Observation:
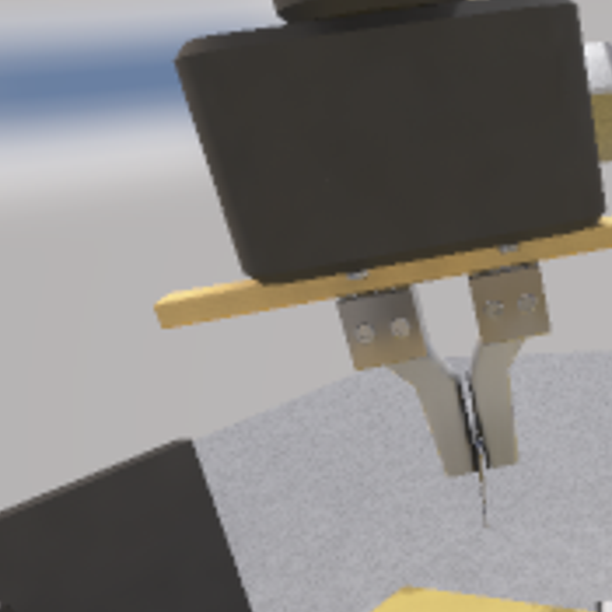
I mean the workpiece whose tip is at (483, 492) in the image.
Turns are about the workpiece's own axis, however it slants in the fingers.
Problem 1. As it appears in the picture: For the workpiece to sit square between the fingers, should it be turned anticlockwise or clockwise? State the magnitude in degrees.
anticlockwise, 8 degrees

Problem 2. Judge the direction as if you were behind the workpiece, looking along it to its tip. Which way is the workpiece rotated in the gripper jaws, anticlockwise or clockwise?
anticlockwise

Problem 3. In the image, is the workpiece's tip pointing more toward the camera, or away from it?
toward
